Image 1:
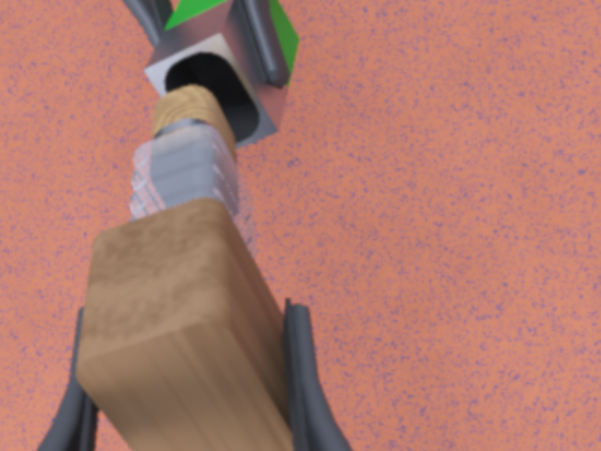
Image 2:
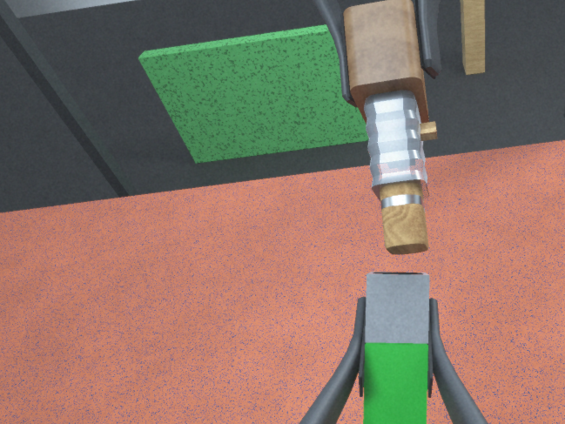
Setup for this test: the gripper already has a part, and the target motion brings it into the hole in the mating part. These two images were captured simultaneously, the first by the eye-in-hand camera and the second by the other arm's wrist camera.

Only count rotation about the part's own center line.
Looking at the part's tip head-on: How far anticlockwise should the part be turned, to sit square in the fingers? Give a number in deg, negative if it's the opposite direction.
24
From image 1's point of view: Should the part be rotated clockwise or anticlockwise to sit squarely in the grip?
Clockwise
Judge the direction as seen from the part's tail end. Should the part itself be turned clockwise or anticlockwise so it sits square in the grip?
Clockwise
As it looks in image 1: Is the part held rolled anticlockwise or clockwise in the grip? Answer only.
Anticlockwise
